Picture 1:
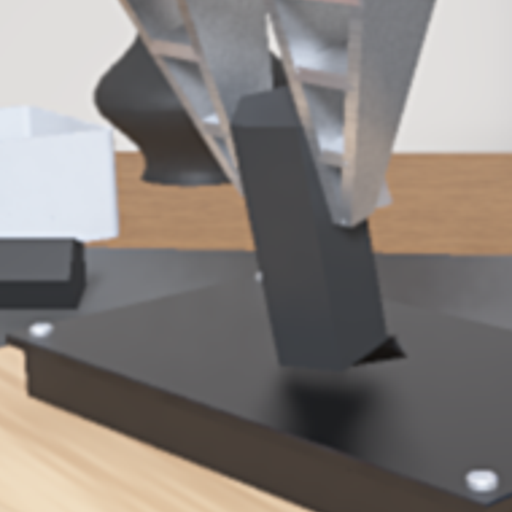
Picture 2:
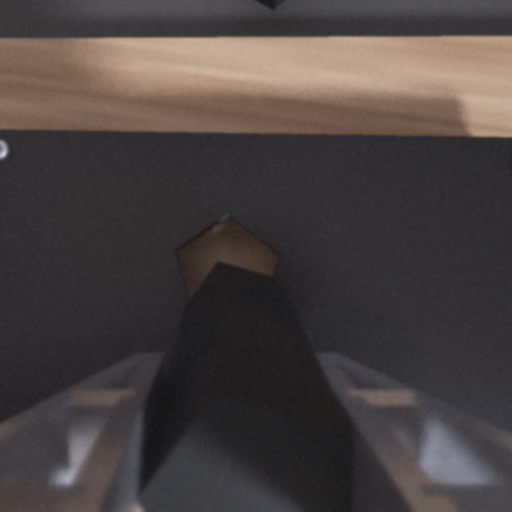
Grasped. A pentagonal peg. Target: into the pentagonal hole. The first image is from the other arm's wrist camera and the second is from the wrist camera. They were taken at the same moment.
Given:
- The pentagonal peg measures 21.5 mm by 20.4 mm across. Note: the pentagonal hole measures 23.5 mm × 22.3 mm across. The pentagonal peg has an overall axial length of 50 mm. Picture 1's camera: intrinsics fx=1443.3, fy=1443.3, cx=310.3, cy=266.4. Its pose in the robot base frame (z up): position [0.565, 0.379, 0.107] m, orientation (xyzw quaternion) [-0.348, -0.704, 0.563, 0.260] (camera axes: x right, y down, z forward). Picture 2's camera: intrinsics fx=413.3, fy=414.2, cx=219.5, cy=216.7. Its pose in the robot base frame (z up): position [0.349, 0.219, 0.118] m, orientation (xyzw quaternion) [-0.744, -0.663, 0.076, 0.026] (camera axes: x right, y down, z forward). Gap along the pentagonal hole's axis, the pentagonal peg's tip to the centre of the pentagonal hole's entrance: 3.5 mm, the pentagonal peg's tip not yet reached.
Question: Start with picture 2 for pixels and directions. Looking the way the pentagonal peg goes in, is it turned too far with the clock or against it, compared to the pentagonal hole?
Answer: Against it
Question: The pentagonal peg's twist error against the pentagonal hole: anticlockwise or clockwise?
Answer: The twist error is anticlockwise.
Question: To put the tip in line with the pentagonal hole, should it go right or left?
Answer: Left
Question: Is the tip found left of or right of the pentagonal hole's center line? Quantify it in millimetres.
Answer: 2.2 mm right
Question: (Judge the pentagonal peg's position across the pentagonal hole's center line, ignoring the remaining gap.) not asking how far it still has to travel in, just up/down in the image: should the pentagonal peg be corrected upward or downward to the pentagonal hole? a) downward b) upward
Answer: b
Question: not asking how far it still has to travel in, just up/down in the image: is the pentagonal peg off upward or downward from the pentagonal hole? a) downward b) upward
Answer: a
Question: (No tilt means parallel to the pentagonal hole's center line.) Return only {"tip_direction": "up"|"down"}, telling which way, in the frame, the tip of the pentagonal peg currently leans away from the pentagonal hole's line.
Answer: {"tip_direction": "up"}
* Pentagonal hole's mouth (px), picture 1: [351, 349]
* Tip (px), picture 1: [329, 343]
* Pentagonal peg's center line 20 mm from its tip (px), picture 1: [312, 252]
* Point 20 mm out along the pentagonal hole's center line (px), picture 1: [349, 250]
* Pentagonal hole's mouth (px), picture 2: [226, 270]
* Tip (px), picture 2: [235, 309]
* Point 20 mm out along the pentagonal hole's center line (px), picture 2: [219, 269]
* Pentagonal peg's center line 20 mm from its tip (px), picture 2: [240, 353]
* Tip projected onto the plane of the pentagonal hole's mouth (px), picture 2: [236, 308]
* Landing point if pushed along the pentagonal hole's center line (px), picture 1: [330, 360]
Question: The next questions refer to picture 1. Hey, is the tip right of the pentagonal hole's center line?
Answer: No
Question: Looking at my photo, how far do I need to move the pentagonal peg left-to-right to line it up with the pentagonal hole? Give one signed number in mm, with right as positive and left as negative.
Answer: +4.2 mm
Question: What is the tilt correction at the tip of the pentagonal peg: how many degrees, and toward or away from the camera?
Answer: 15° toward the camera
